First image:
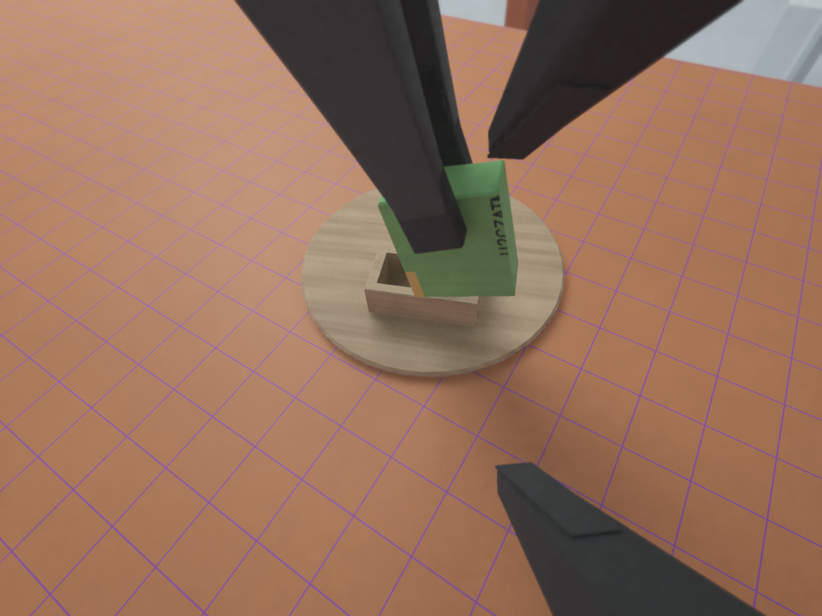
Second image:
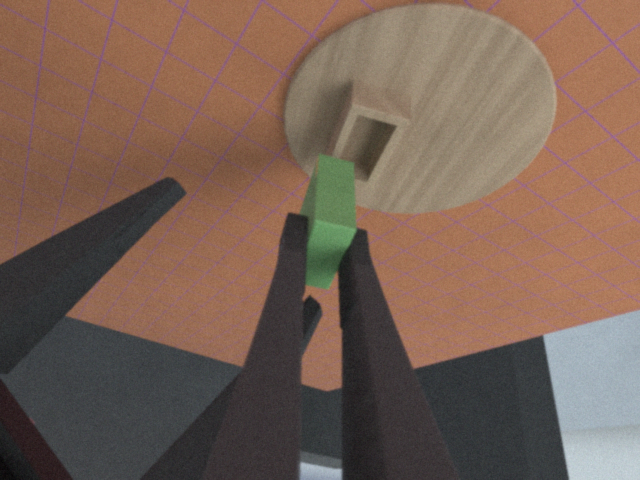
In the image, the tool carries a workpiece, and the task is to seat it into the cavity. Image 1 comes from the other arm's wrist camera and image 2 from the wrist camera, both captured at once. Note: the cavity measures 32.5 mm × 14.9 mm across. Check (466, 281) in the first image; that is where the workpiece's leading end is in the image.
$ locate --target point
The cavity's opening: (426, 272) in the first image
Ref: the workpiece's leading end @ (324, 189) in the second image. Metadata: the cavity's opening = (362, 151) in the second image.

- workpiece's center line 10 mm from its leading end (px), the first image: (460, 259)
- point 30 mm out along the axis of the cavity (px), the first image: (423, 207)
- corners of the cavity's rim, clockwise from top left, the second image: (357, 114), (397, 125), (366, 182), (332, 173)
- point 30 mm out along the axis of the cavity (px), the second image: (358, 213)
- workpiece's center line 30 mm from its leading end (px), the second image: (322, 242)
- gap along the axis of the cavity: 10.3 mm
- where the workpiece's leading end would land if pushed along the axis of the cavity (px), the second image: (327, 170)
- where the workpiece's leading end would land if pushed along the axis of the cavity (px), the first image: (465, 300)

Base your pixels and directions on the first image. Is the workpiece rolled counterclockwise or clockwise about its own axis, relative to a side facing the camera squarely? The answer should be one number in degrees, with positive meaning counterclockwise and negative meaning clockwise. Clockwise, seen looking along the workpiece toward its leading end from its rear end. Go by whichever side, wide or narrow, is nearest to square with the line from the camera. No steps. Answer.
-19

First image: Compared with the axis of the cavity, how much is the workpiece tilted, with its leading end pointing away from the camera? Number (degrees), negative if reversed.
-3

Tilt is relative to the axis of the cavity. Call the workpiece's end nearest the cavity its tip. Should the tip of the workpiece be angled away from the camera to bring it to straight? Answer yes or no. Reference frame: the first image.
yes

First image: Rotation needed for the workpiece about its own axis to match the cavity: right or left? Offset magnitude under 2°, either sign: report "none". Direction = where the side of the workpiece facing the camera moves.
none

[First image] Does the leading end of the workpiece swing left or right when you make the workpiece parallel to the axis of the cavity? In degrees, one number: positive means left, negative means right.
13

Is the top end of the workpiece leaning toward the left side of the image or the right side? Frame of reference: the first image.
Left side

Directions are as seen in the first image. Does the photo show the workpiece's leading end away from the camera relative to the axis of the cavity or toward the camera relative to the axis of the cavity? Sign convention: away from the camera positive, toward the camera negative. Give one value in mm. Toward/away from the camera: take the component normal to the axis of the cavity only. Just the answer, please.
-12.2

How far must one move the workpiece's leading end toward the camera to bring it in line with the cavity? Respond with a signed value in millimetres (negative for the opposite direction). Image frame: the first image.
-12.2

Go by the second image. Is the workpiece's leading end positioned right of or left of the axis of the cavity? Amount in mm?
left, 13.2 mm

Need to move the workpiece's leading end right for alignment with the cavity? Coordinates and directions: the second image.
yes
